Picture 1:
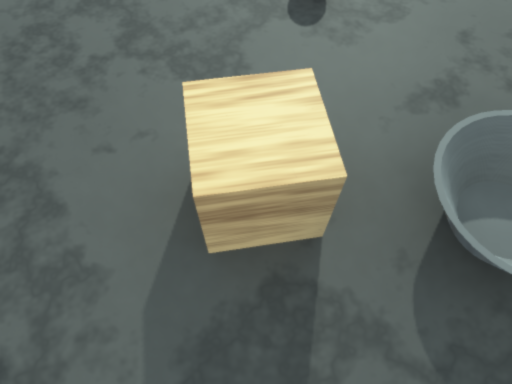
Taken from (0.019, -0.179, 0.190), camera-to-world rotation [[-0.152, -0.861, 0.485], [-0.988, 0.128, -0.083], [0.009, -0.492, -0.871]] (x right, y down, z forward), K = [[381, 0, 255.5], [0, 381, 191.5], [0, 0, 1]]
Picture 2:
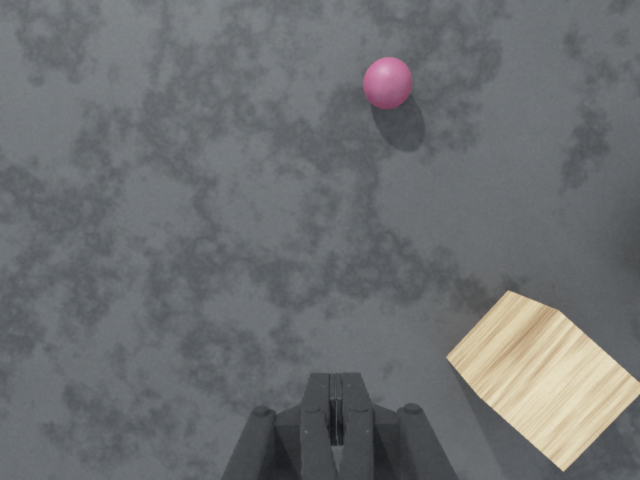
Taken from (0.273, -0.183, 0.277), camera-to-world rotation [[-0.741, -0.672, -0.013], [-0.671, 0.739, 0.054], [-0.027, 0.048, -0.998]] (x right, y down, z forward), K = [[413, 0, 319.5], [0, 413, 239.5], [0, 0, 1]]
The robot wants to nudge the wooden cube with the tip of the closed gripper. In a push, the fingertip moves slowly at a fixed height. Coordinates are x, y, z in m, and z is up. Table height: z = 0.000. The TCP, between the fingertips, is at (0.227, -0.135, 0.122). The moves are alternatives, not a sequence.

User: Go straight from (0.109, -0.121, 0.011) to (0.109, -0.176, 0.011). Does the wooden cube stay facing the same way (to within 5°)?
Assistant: No.

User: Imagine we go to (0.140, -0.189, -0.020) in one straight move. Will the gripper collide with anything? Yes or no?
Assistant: Yes
